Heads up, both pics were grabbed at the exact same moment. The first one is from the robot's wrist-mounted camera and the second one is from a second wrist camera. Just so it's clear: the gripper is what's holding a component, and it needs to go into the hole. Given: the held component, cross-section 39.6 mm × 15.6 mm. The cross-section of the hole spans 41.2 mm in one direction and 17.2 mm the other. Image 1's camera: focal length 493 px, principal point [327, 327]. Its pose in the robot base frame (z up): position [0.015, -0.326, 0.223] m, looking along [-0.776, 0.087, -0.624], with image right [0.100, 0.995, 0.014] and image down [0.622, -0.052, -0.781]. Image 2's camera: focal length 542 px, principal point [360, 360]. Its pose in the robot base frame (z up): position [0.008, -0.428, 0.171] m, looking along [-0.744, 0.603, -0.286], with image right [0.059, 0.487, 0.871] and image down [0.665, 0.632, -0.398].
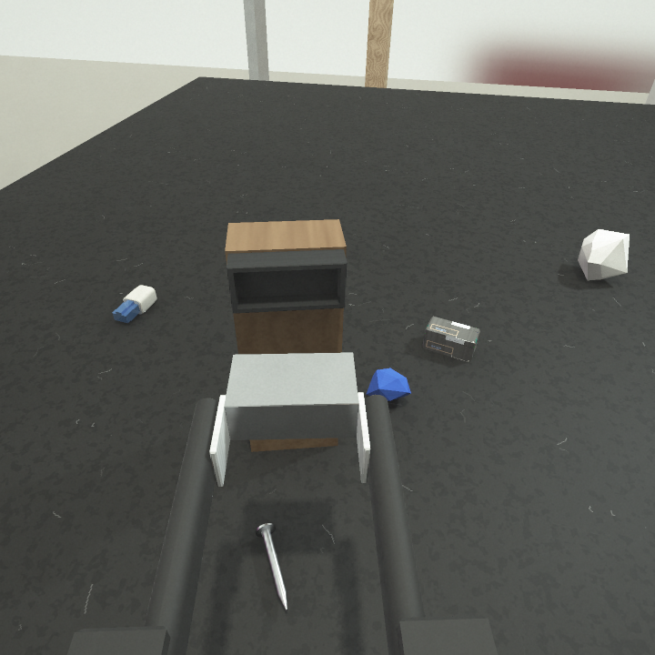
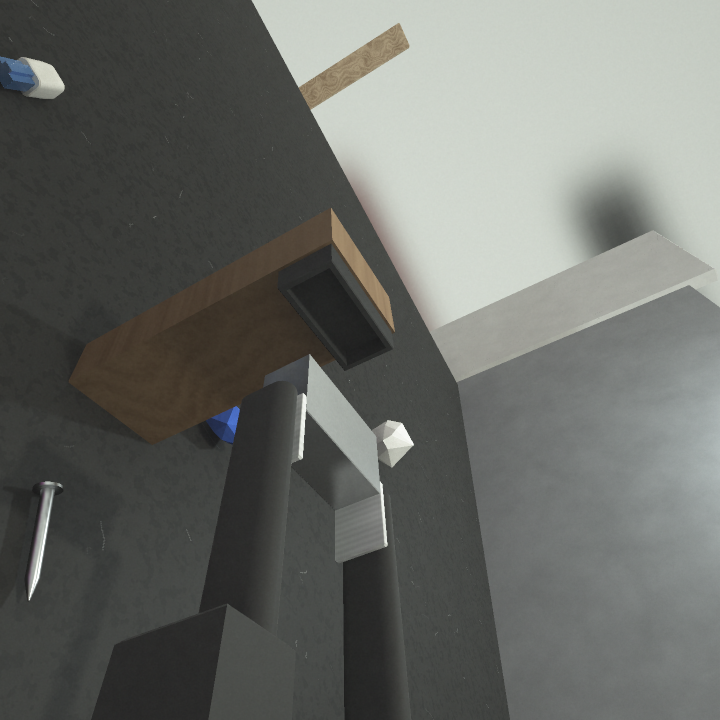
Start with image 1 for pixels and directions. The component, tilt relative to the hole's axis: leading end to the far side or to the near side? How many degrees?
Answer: far side, 1°

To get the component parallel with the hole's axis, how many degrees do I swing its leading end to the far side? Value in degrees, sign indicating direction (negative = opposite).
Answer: -1

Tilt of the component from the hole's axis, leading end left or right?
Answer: right

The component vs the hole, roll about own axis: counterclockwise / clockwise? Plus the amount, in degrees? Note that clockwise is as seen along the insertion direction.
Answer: 0°

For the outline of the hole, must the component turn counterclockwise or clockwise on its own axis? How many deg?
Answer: 0°

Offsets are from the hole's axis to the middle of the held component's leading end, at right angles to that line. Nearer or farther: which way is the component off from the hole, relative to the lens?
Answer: Farther

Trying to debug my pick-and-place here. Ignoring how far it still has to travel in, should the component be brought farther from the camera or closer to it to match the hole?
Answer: Closer
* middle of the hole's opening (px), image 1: [288, 289]
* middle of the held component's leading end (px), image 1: [294, 370]
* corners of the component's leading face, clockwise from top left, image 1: [233, 354], [353, 352], [351, 385], [238, 387]
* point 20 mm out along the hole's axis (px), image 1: [290, 320]
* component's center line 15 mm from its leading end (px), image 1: [293, 402]
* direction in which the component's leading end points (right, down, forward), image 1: [-0.03, -0.62, 0.79]
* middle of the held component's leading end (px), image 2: [323, 407]
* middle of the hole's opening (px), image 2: [338, 320]
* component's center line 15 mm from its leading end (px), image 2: [322, 442]
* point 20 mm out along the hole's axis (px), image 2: [340, 357]
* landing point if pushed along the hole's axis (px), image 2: [322, 329]
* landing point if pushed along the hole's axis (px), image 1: [289, 303]
